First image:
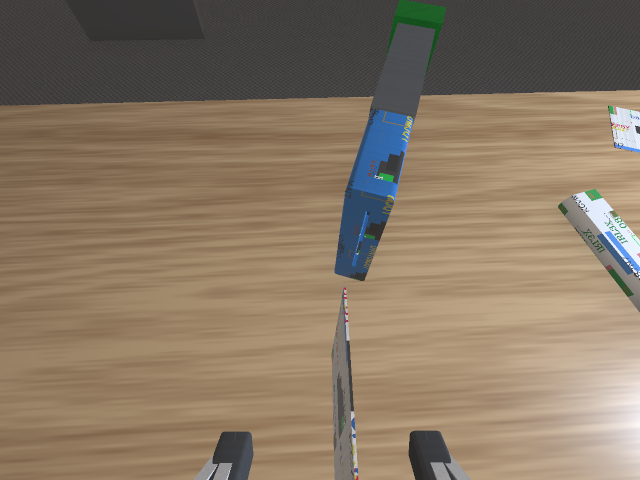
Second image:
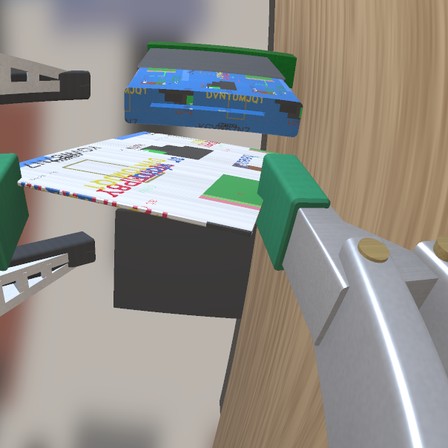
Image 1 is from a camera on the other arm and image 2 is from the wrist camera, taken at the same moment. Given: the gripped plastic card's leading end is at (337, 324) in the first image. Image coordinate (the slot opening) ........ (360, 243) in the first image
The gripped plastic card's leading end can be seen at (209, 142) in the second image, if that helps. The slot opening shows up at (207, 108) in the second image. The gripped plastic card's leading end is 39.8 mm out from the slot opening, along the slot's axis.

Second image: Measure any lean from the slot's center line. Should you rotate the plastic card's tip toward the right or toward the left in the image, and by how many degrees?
Toward the left, 13.6°

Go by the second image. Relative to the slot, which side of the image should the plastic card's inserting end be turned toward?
Left

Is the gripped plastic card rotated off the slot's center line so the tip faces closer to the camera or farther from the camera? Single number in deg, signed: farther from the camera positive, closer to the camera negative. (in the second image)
+18.2

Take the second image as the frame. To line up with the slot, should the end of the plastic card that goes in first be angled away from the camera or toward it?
toward

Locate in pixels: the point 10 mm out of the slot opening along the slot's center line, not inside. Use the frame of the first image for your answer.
(354, 262)

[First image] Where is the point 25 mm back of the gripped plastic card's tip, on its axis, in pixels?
(340, 387)

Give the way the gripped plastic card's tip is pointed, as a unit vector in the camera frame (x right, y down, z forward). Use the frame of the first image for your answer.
[0.00, -0.73, 0.69]

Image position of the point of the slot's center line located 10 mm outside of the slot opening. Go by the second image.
(208, 115)

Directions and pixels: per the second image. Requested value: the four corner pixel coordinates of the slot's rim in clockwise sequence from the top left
(151, 103), (263, 112), (262, 115), (151, 106)

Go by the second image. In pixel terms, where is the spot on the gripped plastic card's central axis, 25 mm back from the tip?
(191, 150)

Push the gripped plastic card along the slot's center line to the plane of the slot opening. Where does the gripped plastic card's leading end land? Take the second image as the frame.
(207, 108)

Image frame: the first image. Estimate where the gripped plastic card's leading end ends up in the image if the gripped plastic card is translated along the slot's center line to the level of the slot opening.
(359, 243)

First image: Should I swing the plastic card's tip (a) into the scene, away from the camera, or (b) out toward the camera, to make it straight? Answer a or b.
b

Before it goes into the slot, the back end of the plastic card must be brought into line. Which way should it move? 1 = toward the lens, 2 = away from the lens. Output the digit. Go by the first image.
2
